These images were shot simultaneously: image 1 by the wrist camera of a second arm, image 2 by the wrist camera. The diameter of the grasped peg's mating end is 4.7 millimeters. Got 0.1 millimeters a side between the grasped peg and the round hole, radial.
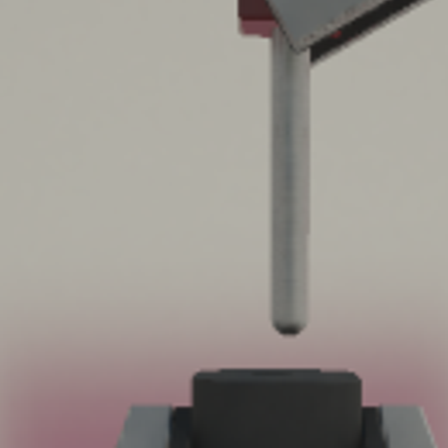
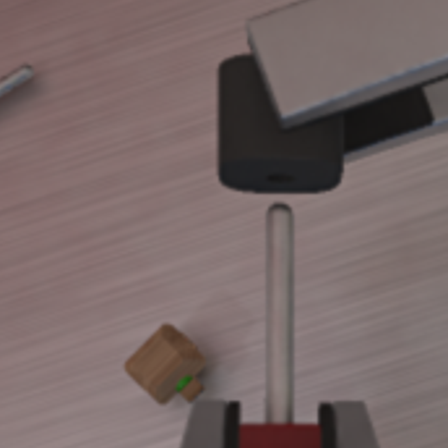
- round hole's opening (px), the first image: (271, 374)
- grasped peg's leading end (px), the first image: (289, 336)
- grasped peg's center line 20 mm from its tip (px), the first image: (290, 169)
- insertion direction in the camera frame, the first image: [-0.01, 0.99, 0.12]
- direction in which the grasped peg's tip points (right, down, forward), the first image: [-0.01, 0.99, 0.12]
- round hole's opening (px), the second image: (280, 178)
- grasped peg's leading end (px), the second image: (279, 203)
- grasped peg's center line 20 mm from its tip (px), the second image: (279, 324)
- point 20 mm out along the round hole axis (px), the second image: (279, 298)
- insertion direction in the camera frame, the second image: [0.00, -1.00, 0.06]
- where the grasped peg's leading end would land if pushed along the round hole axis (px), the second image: (279, 174)
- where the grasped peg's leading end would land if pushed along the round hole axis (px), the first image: (289, 374)

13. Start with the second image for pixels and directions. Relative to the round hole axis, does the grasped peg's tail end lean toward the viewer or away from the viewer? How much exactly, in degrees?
0°

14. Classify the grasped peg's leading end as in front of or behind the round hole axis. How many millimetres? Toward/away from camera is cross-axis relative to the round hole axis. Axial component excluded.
2.3 mm in front

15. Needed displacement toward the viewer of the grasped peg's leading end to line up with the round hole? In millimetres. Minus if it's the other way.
-2.3

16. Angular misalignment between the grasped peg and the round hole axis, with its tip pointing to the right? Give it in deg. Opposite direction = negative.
0

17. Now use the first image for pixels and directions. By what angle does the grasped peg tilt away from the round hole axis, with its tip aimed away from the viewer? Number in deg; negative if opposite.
0
